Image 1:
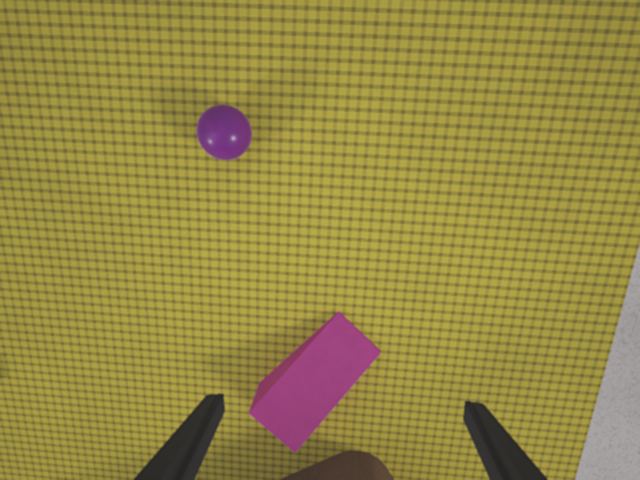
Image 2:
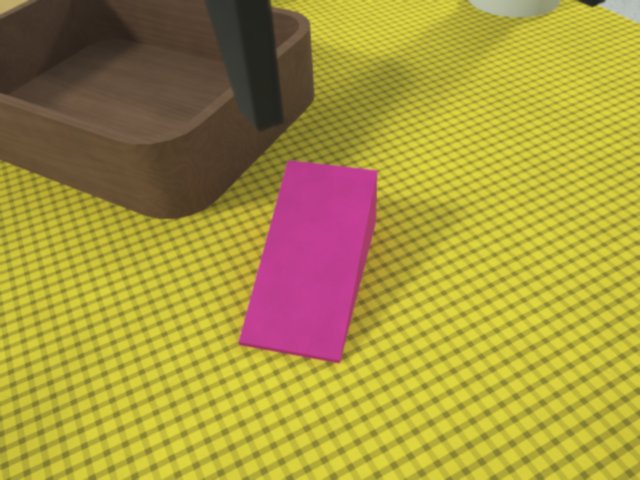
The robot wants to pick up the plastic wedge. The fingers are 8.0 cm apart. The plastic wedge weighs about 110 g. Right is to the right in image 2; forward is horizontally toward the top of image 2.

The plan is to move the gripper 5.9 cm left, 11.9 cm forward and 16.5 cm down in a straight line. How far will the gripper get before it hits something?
About 19.9 cm
